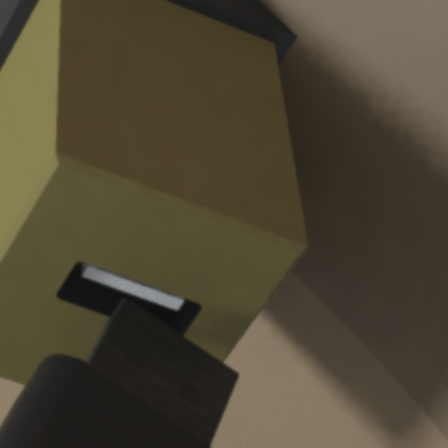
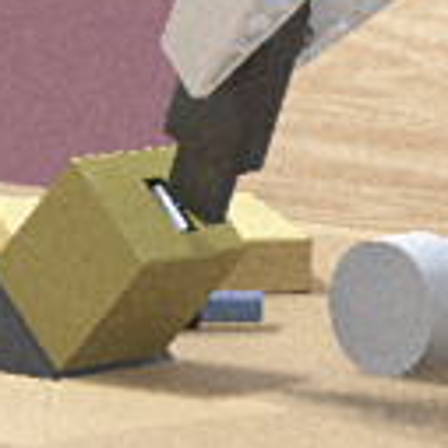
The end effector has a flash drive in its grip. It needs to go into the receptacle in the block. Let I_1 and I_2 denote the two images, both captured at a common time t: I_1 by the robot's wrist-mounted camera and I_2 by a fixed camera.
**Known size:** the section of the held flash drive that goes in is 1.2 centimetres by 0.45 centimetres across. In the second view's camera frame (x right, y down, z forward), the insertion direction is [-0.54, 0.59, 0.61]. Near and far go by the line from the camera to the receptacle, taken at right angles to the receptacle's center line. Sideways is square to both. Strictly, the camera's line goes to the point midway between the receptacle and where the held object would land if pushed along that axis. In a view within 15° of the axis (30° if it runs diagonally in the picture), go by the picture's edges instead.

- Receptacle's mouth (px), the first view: (129, 301)
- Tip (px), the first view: (171, 348)
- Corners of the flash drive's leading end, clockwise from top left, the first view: (125, 294), (241, 372), (217, 402), (103, 325)
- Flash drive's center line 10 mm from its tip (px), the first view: (135, 425)
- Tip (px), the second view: (193, 208)
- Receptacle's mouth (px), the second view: (170, 204)
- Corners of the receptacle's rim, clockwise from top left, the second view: (142, 178), (162, 176), (198, 230), (178, 233)
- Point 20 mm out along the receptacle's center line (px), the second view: (229, 131)
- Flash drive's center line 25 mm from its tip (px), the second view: (231, 85)
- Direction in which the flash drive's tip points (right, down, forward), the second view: [-0.28, 0.82, 0.50]
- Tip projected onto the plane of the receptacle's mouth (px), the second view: (182, 222)
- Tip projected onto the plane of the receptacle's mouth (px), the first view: (169, 316)

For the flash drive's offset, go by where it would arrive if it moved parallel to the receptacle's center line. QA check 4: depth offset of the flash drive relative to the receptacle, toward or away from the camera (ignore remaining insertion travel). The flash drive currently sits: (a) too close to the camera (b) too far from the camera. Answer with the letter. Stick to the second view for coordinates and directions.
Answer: a

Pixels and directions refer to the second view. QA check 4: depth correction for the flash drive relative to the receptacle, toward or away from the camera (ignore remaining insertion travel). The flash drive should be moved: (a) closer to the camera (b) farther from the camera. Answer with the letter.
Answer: b

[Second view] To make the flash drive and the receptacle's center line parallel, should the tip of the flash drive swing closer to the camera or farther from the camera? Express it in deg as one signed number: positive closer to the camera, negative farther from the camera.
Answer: -7.0

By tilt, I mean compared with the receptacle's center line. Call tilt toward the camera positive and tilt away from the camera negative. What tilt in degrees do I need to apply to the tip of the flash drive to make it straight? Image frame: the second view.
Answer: -7.0°

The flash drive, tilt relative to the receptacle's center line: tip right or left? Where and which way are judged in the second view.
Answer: Right

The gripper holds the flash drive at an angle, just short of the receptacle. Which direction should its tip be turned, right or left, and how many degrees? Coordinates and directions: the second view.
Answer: Left, 19.7 degrees

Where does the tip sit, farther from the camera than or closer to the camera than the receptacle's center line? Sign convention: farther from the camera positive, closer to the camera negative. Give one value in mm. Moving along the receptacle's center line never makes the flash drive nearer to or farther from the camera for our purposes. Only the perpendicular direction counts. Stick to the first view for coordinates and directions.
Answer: 2

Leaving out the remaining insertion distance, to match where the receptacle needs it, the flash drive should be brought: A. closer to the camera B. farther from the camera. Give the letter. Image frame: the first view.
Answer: A
